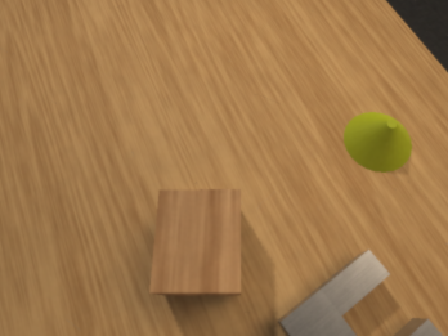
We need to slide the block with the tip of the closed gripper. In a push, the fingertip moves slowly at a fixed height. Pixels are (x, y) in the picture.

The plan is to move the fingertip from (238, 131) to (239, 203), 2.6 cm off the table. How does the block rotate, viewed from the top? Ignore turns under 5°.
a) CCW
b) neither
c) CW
c

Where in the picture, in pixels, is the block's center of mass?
(201, 244)

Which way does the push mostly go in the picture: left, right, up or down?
down
